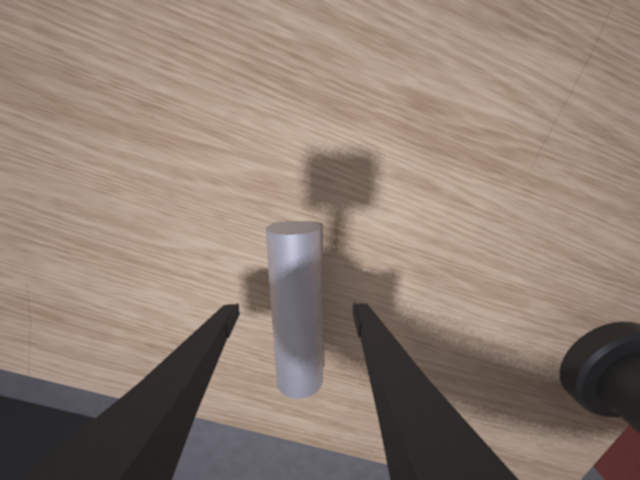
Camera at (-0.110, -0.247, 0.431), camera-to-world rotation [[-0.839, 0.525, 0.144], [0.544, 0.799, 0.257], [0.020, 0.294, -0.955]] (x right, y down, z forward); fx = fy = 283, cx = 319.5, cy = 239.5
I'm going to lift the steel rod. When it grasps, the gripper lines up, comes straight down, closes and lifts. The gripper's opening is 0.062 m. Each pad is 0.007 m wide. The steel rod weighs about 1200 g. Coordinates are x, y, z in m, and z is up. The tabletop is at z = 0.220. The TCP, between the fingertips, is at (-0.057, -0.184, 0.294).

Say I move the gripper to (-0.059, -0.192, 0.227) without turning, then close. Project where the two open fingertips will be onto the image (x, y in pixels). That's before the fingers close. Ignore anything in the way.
(257, 252) and (338, 252)

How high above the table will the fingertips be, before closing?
0.007 m

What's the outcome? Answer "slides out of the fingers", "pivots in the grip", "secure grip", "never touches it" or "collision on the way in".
pivots in the grip

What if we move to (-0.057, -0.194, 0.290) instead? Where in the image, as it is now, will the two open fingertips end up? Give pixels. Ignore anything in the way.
(229, 291) and (342, 291)

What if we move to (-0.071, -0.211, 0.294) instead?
(229, 256) and (349, 255)

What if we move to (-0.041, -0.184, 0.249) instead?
(237, 286) and (325, 286)

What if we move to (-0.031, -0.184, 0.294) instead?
(202, 331) and (313, 330)

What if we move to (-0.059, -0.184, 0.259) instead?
(255, 279) and (348, 279)

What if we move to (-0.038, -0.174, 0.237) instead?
(246, 290) and (328, 289)

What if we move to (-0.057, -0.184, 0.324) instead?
(222, 344) and (361, 342)
